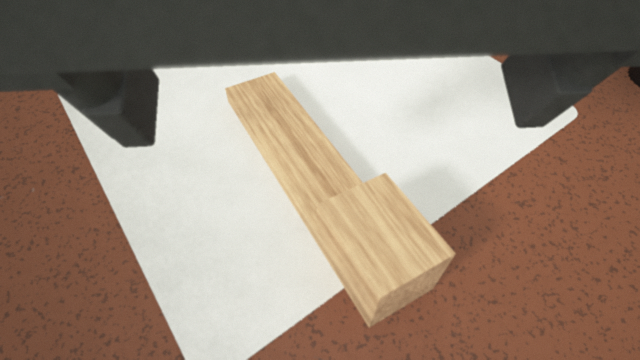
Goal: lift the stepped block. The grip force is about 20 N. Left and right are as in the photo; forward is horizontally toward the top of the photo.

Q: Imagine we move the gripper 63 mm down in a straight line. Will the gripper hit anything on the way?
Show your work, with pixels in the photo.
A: Path of the gripper's tip: [336, 103] to [330, 219]
Height above the table: 94 mm to 30 mm
Nothing is in the way.
Answer: No.
